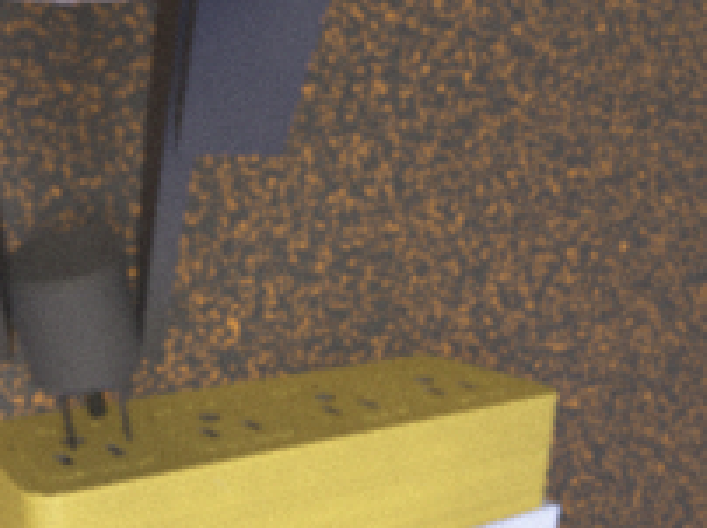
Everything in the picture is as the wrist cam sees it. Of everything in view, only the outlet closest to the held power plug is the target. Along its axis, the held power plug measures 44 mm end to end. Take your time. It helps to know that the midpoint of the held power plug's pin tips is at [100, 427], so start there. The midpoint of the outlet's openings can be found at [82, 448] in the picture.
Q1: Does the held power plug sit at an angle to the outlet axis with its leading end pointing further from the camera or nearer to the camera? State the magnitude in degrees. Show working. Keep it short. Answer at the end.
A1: If it were straight, the held power plug would be seen about 72° from end-on
It's seen about 57° from end-on
Its tail end leans 72 - 57 = 15° nearer to the camera, so its leading end points further from the camera
Answer: Further, 15°
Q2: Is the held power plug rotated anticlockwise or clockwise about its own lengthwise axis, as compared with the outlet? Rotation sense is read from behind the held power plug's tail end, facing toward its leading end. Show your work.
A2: Across its leading end, its midline runs from [70, 432] to [129, 422]
Matched to the outlet, that would run from [72, 438] to [126, 416]
So it's rolled about 21° clockwise
Answer: Clockwise
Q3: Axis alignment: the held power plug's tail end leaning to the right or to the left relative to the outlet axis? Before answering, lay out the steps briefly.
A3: Leading end at [100, 427]
30 mm back along its center line: [76, 313]
If it were straight, that would be at [95, 301]
The difference has a component of 19.8 px to the left
At about 4.55 px/mm, that's 19.8 / 4.55 = 4.4 mm
Its tail end leans asin(4.4 / 30) = 8° that way, so its leading end points to the right
Answer: Left
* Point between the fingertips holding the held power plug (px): [75, 321]
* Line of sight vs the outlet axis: 70°
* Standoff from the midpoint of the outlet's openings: 4.9 mm
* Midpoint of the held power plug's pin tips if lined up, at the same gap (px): [81, 428]
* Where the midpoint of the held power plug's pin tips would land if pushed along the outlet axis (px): [101, 447]
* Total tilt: 17°
